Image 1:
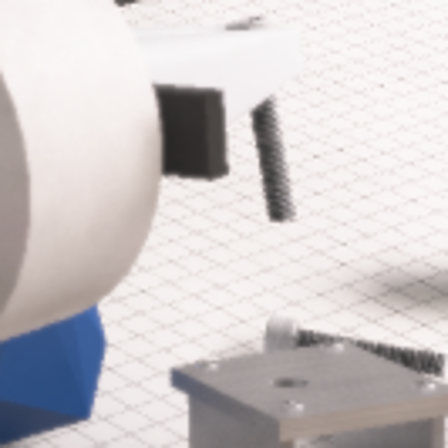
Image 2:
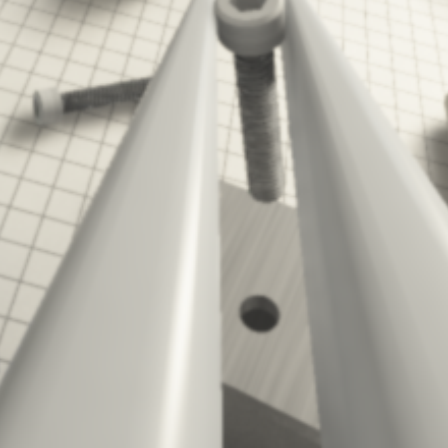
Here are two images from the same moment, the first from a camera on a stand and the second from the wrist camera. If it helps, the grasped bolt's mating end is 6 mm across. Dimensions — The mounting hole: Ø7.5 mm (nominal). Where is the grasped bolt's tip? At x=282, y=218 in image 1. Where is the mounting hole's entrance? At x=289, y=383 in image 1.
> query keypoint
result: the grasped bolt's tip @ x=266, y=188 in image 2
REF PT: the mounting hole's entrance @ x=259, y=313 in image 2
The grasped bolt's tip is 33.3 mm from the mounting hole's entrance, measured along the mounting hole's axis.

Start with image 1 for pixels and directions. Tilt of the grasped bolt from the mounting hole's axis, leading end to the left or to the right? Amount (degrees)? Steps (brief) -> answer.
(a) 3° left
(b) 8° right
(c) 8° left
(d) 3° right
Leading end at x=282, y=218
30 mm back along its center line: x=256, y=69
If it were straight, that would be at x=277, y=67
The difference has a component of 20.8 px to the left
At about 5.24 px/mm, that's 20.8 / 5.24 = 4.0 mm
Its back end leans asin(4.0 / 30) = 8° that way, so its leading end points to the right
Answer: b

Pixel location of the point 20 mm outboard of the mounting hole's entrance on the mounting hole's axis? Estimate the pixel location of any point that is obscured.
x=286, y=284

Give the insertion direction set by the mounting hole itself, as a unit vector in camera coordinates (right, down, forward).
[0.07, 0.98, 0.19]

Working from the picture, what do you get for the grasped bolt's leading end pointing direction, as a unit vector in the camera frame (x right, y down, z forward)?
[0.20, 0.97, 0.15]

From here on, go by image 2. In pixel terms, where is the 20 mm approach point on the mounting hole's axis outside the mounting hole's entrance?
x=264, y=241

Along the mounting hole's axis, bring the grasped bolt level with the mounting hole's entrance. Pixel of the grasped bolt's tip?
x=258, y=314

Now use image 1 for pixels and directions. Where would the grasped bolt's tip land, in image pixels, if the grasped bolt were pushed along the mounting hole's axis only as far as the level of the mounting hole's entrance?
x=288, y=383
